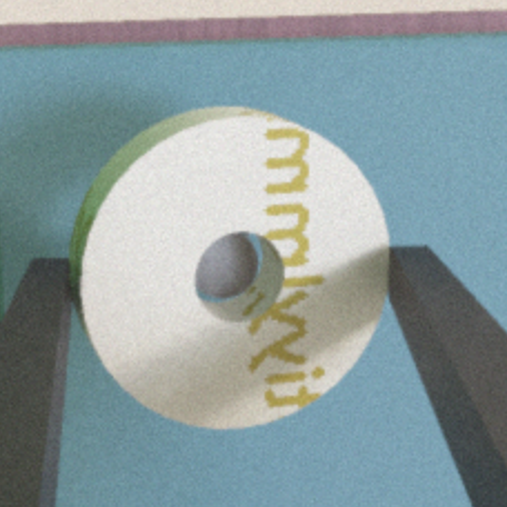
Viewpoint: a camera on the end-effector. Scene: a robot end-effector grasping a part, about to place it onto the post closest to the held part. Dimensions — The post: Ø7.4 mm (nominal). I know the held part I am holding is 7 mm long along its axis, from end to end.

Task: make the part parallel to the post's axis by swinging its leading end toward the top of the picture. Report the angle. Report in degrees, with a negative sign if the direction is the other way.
-2.7
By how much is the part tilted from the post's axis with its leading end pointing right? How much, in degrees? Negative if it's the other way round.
-12.5
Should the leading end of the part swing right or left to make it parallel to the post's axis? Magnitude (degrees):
12.5 deg right
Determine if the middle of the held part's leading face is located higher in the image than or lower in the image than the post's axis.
higher
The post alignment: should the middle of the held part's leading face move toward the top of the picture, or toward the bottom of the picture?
down
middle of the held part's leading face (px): (219, 259)
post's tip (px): (223, 264)
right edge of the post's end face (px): (258, 264)
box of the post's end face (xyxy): [188, 229, 258, 298]
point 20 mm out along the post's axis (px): (236, 308)
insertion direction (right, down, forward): [-0.04, -0.22, 0.98]
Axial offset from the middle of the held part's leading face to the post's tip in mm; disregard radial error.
Unclear when looking along the axis: probably 0 to 8 mm. A side view would help.
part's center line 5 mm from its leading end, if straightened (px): (222, 269)
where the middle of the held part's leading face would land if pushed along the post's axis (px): (217, 252)
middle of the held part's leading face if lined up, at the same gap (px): (225, 271)
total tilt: 12.8 deg
